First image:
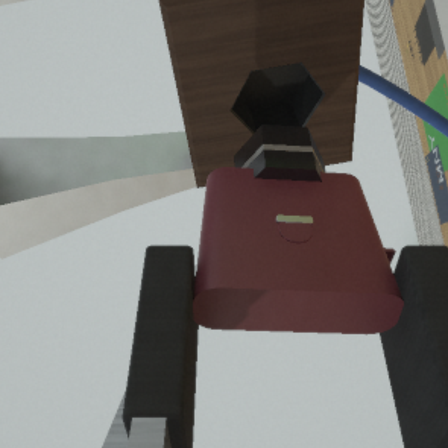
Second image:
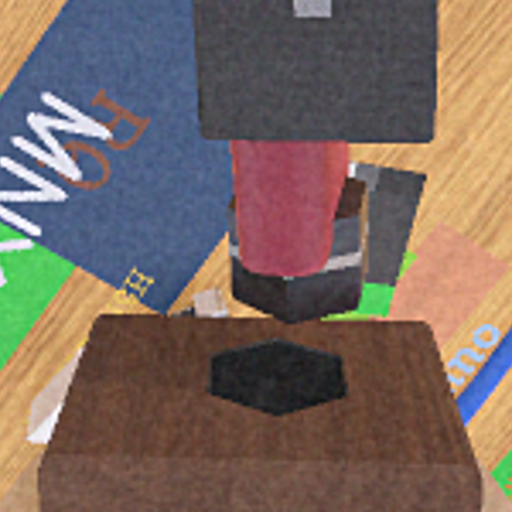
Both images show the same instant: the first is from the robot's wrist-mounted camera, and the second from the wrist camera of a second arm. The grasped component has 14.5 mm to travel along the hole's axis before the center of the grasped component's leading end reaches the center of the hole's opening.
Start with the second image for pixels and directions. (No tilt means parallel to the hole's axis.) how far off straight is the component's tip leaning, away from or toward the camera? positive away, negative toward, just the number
+7°

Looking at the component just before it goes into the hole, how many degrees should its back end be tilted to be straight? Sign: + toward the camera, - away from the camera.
-7°

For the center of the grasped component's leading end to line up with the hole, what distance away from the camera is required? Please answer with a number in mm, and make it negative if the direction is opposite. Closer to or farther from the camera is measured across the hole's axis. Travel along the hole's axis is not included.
2.9

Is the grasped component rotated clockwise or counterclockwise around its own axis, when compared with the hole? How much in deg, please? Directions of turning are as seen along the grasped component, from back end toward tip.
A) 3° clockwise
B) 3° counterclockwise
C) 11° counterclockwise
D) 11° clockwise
D

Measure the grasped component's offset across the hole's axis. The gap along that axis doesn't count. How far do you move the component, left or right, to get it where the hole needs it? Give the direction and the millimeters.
3.0 mm left

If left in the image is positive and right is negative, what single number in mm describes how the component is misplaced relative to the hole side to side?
-3.0 mm
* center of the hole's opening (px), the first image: [278, 102]
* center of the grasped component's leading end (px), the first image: [278, 155]
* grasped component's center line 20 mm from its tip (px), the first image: [286, 222]
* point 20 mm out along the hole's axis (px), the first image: [297, 160]
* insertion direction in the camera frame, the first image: [-0.14, -0.71, 0.69]
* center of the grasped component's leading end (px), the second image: [300, 287]
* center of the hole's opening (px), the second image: [276, 373]
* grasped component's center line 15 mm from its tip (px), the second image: [298, 186]
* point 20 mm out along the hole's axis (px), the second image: [279, 239]
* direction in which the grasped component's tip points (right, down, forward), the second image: [0.04, 0.95, 0.32]
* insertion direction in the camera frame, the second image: [-0.01, 0.98, 0.21]
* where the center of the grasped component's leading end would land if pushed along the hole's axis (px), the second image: [298, 385]
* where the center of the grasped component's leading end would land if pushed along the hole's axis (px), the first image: [266, 114]
